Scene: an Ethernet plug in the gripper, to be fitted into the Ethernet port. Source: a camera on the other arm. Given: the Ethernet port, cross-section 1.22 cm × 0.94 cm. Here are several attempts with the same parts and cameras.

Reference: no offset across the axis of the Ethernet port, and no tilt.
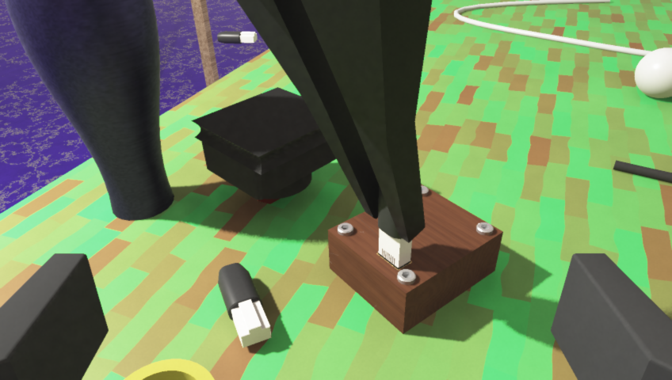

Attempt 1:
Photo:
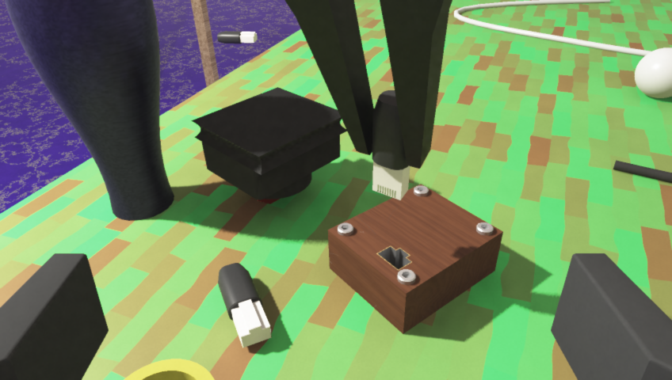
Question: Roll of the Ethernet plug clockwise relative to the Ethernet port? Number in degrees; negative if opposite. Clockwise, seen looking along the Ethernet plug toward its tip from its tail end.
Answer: -21
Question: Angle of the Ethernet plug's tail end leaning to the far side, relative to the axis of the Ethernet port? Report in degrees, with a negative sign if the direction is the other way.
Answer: -8
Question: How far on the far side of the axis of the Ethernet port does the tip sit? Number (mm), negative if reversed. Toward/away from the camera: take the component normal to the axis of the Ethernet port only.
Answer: 4
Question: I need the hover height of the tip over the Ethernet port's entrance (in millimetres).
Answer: 30 mm

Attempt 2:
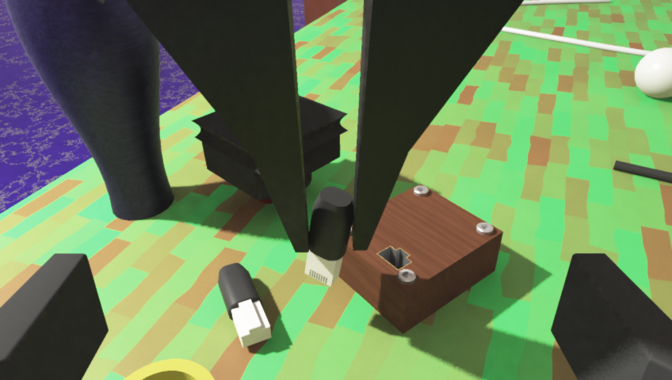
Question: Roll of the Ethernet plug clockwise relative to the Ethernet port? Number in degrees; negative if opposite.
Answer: -25
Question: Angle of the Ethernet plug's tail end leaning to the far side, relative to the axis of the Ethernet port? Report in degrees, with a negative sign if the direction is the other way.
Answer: -5
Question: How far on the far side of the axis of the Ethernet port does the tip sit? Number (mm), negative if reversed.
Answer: -12
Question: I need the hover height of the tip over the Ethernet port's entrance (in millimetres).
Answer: 1 mm

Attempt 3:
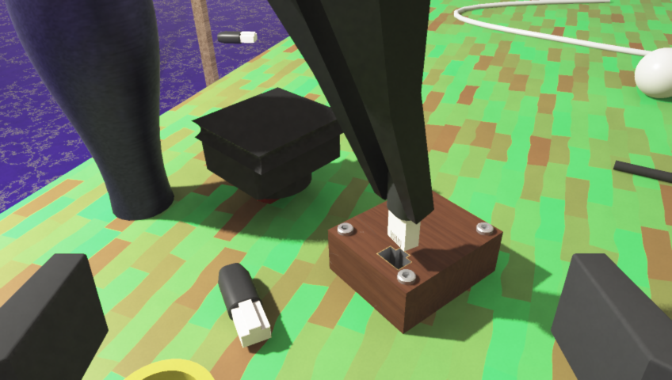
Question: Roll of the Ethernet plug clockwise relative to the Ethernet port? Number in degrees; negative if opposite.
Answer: 10
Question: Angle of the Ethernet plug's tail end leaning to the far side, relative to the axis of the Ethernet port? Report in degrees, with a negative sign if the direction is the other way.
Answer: 0
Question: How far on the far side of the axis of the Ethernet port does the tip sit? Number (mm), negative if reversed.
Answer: 1
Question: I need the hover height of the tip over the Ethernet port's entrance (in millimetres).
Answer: 9 mm

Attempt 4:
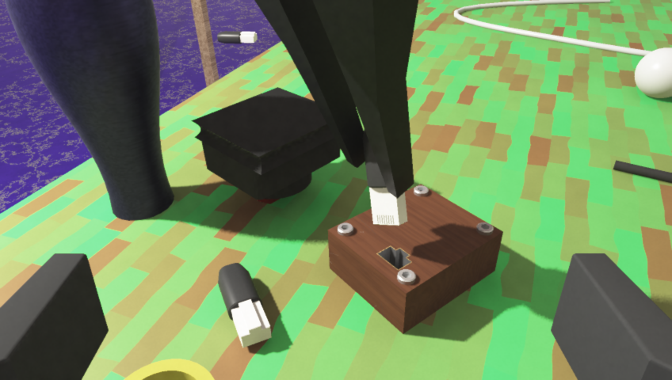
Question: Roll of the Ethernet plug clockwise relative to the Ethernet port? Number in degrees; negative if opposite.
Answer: -17
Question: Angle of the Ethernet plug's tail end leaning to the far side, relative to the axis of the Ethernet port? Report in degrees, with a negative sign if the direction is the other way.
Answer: 25
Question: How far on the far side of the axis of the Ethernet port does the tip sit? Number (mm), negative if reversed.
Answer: 3
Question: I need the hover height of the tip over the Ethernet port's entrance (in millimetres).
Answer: 15 mm

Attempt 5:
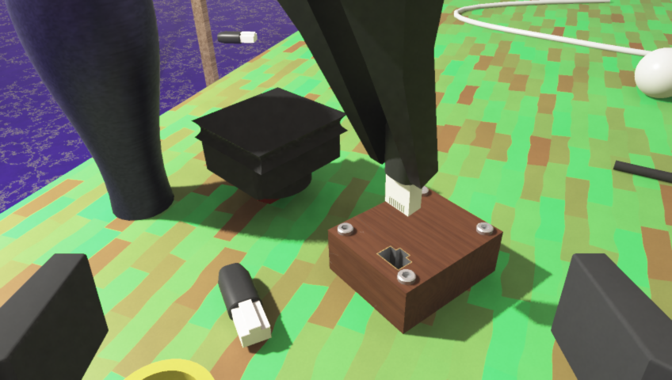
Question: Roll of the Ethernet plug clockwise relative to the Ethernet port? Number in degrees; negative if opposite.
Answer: -3
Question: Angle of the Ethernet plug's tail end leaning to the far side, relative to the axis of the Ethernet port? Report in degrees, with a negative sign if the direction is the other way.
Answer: -7
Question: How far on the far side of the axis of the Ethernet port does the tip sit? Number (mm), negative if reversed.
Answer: -1
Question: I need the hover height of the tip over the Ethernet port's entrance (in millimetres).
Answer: 27 mm

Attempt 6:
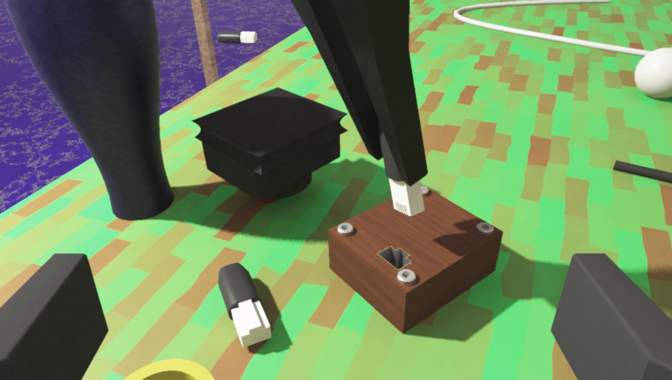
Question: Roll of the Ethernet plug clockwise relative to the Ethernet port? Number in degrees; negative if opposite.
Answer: 9
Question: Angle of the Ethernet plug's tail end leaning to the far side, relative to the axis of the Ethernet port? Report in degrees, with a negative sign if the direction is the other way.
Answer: 12
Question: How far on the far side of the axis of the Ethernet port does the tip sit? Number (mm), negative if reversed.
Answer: 10
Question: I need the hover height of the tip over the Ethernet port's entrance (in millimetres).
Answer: 17 mm

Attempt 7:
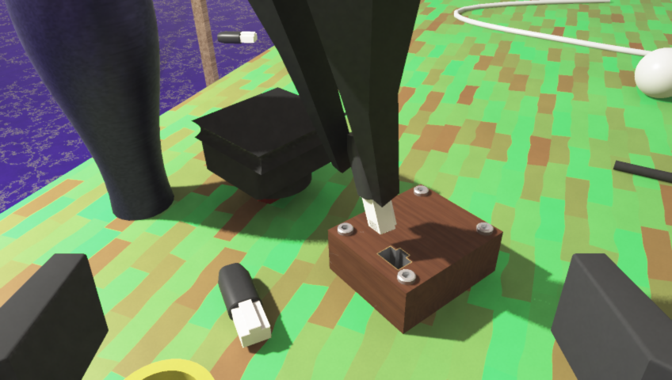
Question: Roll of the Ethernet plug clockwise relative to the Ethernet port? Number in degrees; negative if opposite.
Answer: 16
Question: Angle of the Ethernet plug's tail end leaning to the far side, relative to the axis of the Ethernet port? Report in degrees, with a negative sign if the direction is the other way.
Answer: 14
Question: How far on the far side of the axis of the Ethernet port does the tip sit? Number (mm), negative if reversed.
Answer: 5
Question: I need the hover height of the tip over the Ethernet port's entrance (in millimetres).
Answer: 11 mm
